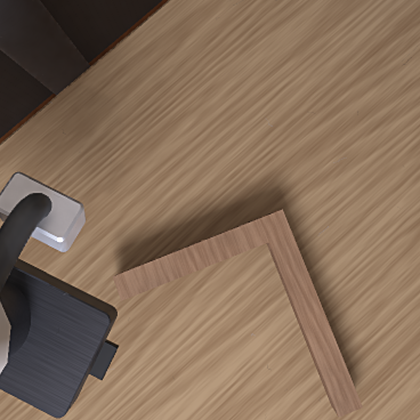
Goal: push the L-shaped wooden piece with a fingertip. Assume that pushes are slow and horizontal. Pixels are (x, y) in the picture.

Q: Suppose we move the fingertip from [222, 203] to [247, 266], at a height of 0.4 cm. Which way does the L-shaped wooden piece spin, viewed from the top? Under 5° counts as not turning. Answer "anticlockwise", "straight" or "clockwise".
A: straight
